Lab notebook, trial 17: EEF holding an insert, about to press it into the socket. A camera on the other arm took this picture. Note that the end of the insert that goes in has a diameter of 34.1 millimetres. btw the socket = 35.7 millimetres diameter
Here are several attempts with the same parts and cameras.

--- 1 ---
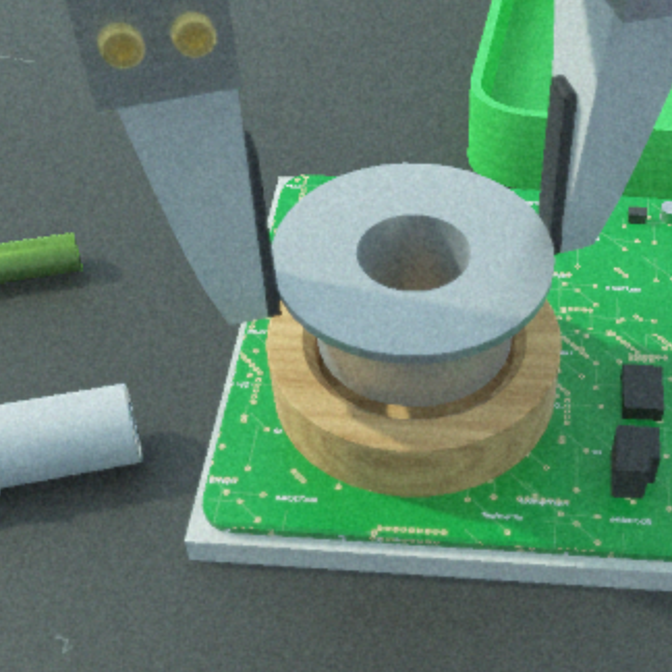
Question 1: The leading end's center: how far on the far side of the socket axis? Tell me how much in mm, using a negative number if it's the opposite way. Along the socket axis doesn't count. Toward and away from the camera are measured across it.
0
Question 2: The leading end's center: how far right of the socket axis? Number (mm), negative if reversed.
0
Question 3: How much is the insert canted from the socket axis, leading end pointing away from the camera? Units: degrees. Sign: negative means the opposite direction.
0
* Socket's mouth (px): [415, 335]
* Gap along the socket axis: 0 mm

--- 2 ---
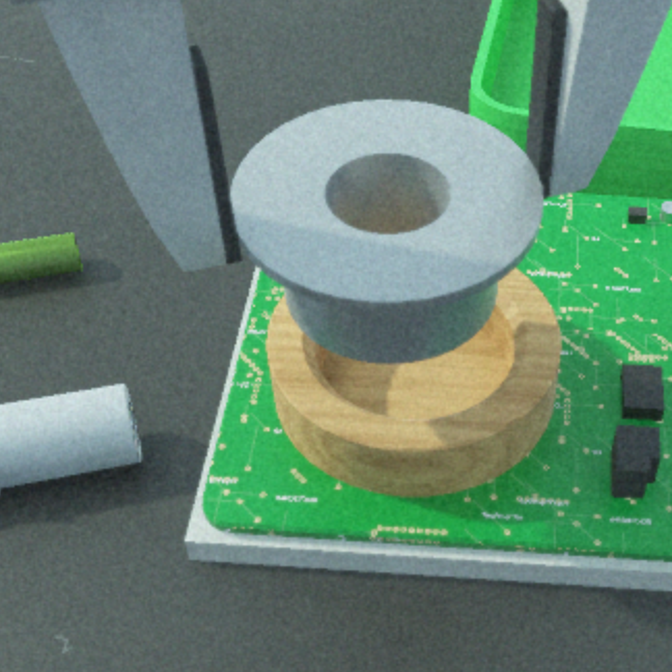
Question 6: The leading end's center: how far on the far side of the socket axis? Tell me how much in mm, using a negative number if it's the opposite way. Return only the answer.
-6
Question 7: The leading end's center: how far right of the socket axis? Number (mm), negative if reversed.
-4
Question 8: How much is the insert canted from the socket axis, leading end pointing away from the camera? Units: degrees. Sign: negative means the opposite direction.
0
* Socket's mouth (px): [415, 335]
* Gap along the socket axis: 17 mm

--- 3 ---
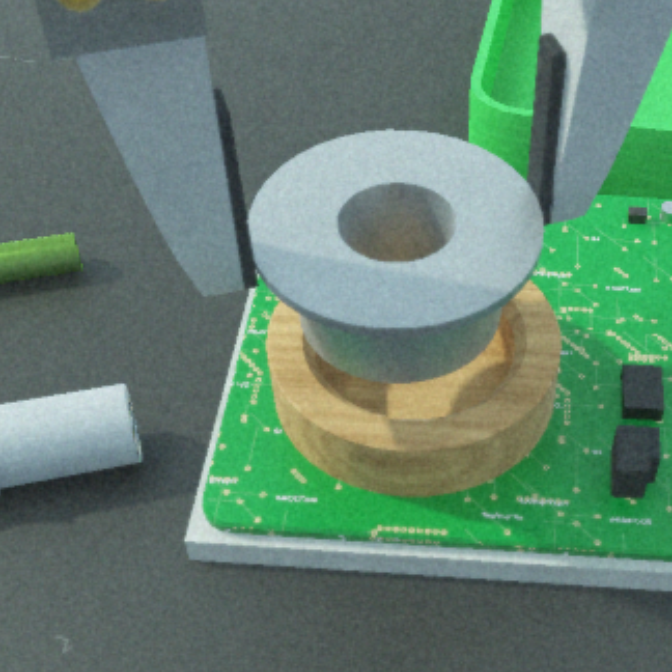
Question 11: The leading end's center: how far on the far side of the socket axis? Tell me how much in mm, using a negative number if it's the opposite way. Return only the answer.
-2
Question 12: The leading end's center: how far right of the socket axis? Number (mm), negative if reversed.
-2
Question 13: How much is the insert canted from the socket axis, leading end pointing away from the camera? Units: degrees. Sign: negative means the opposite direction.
1
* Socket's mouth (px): [415, 335]
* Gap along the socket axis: 8 mm

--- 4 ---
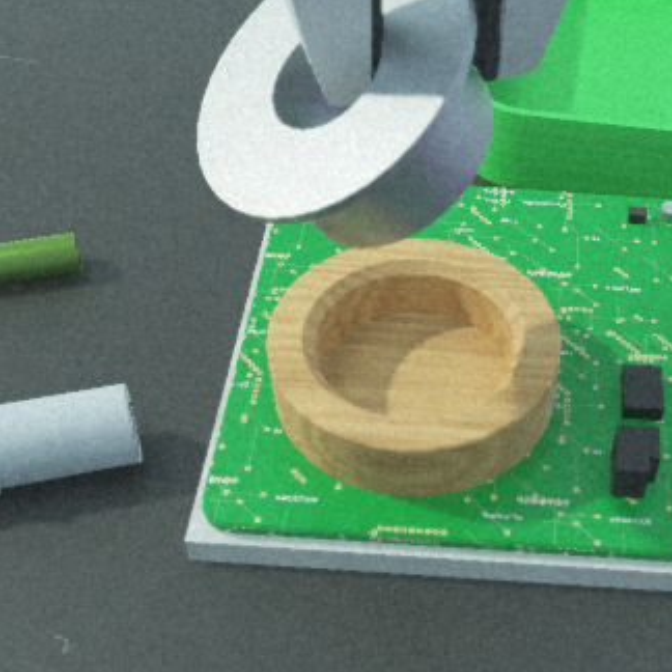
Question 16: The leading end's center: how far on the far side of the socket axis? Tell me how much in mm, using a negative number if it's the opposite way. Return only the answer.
6
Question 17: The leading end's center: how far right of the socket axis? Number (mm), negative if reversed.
-2
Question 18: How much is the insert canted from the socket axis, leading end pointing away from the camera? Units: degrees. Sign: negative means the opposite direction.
13
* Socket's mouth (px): [415, 335]
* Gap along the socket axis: 34 mm

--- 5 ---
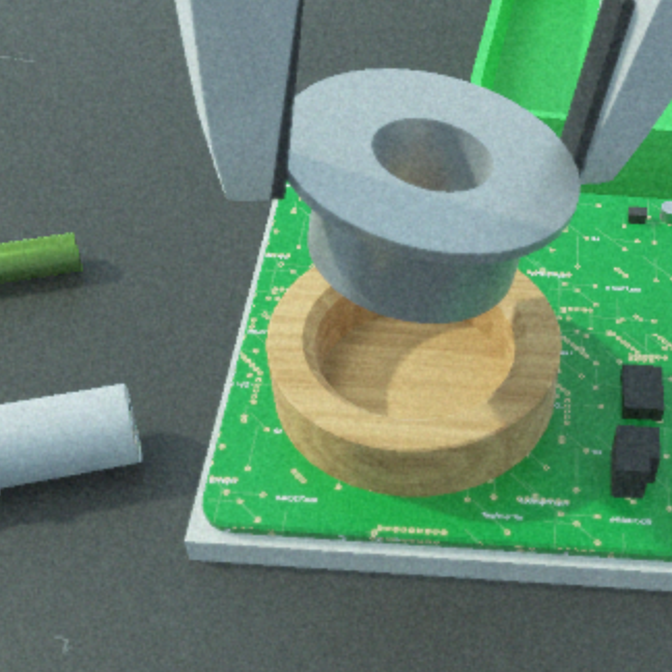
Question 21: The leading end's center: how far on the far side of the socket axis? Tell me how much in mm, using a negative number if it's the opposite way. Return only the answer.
0
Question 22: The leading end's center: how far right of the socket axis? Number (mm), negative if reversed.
0
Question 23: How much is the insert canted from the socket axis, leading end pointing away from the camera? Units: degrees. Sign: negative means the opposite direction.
-3
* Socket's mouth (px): [415, 335]
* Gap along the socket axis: 19 mm

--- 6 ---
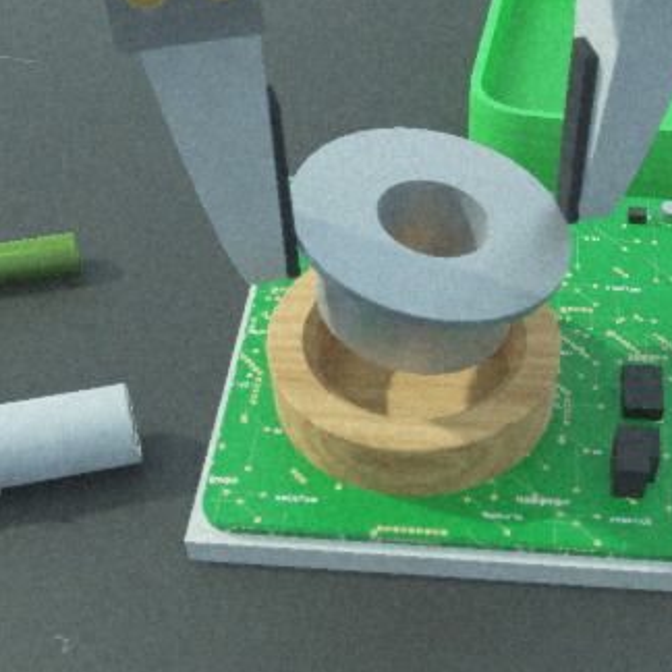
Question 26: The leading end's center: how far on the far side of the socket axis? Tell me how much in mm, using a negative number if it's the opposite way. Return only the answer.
2
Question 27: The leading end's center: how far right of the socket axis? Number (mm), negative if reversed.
0
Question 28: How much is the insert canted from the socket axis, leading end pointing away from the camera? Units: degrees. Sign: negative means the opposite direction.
0
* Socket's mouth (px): [415, 335]
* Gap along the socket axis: 6 mm

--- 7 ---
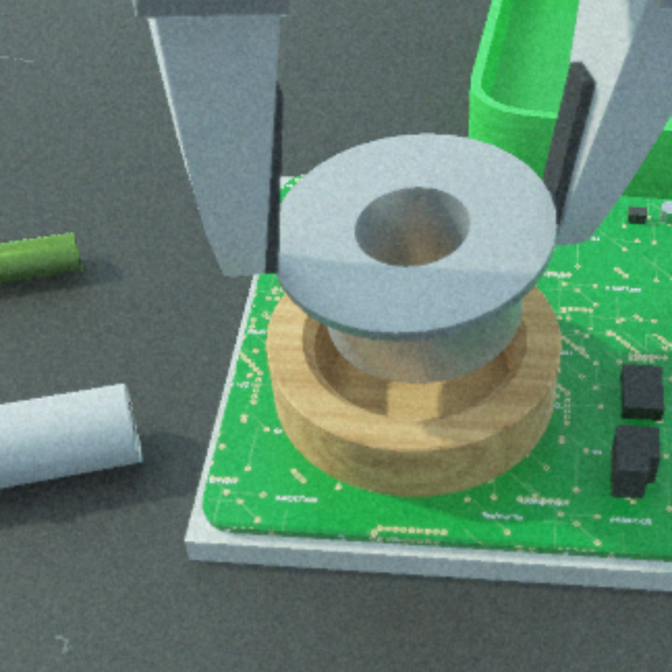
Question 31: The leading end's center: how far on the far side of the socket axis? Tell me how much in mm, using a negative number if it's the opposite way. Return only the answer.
1
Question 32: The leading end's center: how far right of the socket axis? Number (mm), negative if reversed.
2
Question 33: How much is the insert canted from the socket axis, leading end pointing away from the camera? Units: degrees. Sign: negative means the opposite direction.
1
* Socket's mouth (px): [415, 335]
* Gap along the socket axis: 5 mm

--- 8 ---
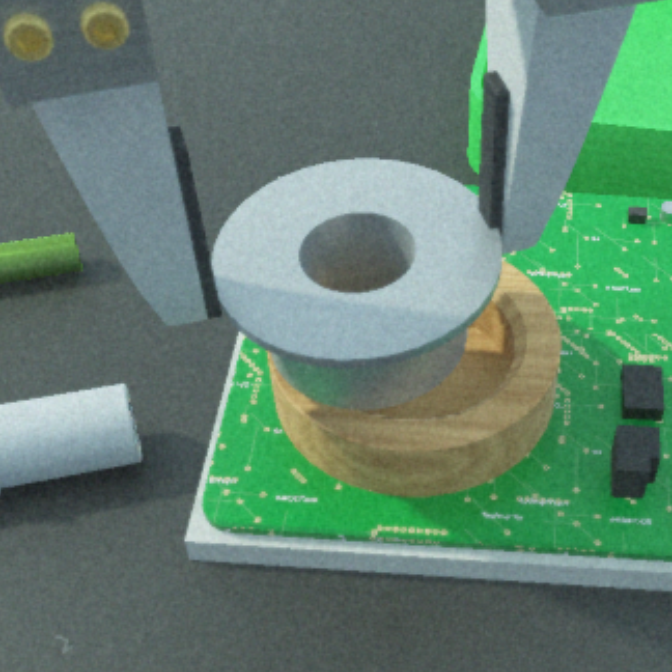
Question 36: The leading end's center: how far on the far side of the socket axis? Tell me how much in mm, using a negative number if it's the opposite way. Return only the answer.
-2
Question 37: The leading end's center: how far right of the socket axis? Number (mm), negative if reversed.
-8
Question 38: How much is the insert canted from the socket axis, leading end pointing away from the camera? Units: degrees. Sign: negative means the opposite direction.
1
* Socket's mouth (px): [415, 335]
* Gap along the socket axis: 3 mm
